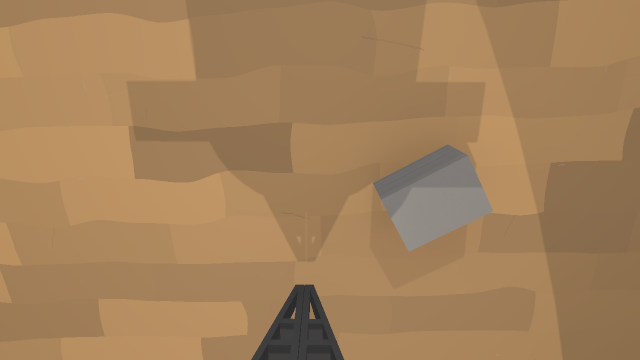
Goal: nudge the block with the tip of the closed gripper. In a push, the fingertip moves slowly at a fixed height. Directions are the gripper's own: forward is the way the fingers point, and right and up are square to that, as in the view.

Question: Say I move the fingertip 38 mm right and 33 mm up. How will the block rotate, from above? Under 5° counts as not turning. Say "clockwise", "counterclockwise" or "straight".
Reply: straight

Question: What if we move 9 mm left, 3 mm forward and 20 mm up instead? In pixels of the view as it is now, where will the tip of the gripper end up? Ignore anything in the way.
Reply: (281, 239)

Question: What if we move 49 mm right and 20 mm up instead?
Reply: (435, 244)
